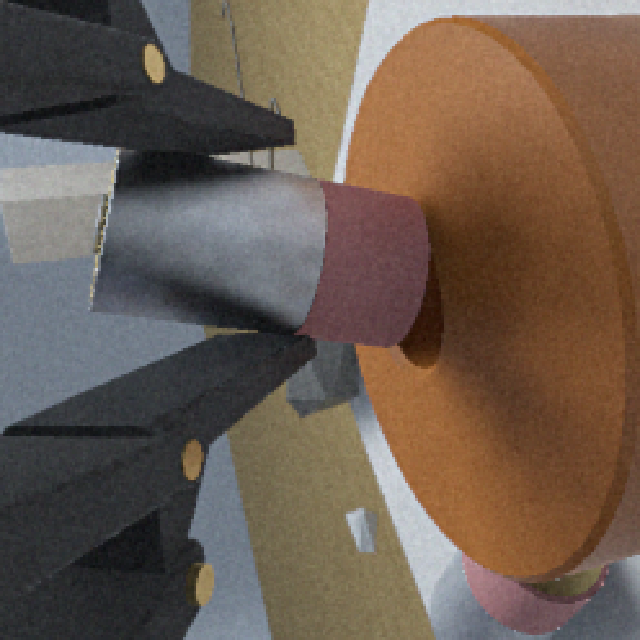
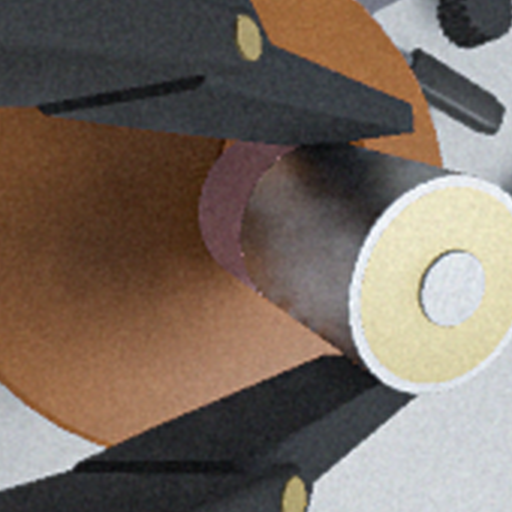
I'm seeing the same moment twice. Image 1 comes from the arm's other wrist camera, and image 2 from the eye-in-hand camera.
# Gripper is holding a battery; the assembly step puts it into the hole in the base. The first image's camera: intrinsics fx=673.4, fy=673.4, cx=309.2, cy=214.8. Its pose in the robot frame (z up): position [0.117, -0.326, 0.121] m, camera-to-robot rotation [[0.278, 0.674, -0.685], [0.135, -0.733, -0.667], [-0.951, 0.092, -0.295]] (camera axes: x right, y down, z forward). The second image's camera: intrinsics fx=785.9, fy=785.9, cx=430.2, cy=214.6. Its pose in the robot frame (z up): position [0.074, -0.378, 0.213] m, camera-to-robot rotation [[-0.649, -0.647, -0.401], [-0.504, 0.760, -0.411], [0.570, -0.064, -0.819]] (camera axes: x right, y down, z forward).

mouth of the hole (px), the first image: [403, 297]
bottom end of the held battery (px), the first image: [393, 271]
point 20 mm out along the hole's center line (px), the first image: [321, 308]
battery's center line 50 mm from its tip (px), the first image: [161, 233]
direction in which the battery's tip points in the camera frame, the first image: [0.94, 0.17, 0.29]
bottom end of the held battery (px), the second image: [277, 207]
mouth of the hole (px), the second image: [297, 174]
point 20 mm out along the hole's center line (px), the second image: [341, 163]
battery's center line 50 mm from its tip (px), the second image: [408, 267]
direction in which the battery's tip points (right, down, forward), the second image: [-0.57, -0.20, 0.80]
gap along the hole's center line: 5.4 mm
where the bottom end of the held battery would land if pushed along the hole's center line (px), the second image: [266, 208]
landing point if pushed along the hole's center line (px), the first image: [415, 268]

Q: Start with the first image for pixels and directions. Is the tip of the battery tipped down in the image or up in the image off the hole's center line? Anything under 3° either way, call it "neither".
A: down

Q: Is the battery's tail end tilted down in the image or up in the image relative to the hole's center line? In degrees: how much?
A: up, 15°

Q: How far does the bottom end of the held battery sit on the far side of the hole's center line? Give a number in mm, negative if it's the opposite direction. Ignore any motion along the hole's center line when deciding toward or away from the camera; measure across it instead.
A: -8.8

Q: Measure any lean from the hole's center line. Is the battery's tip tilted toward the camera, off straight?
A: No.

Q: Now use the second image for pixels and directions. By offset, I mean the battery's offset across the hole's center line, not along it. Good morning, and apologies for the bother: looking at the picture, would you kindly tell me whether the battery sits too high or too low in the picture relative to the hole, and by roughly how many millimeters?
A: Too low, by 5.8 mm

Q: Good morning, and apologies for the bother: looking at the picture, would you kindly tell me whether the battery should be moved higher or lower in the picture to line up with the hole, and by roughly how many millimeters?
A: Higher, by 5.8 mm

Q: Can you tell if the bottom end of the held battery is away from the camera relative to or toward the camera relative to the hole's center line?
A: toward

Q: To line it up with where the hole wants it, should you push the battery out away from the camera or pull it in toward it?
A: Push out
